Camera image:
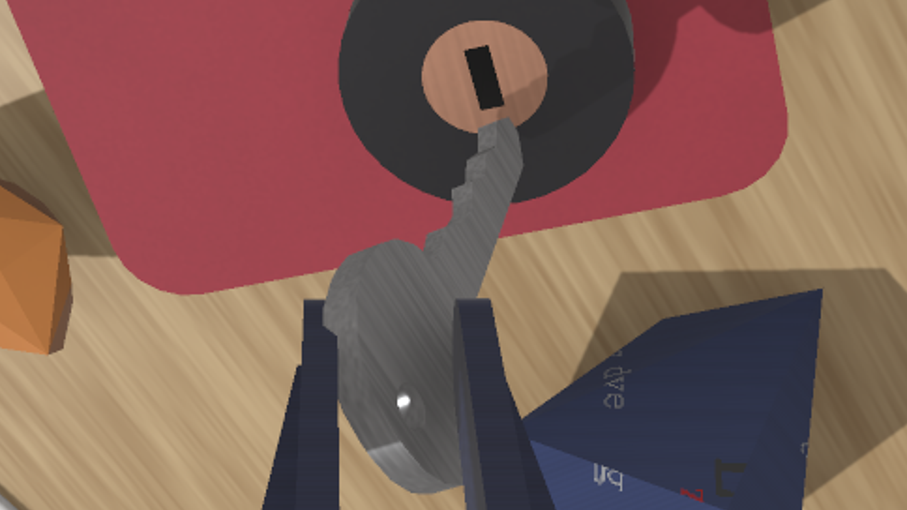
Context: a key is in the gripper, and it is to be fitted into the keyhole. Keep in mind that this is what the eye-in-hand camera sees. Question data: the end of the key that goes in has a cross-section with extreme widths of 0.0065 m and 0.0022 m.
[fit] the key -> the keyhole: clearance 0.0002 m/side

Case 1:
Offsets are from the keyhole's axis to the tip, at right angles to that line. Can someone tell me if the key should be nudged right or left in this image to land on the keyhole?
It should be nudged left.
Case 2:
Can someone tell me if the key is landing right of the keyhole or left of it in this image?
It's landing right of it.
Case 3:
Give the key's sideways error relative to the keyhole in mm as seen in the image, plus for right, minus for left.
+2.5 mm
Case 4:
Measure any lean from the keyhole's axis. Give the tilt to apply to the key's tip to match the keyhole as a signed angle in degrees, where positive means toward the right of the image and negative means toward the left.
-8°
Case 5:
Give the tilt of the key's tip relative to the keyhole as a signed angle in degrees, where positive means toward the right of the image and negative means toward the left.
+8°
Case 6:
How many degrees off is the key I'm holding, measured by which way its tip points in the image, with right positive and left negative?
8°
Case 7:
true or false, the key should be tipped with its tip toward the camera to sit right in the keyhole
false
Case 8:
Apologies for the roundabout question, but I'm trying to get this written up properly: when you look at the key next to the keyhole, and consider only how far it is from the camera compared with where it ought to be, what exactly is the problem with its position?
It's too far from the camera
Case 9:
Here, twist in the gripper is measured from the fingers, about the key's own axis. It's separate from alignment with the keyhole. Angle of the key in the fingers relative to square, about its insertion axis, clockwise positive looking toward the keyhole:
-33°
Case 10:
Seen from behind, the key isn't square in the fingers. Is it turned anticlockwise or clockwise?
anticlockwise
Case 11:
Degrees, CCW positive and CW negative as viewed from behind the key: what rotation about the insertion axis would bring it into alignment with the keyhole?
-15°
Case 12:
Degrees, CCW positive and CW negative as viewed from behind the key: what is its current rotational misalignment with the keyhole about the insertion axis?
15°
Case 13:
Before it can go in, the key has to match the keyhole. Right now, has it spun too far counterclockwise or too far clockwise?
counterclockwise
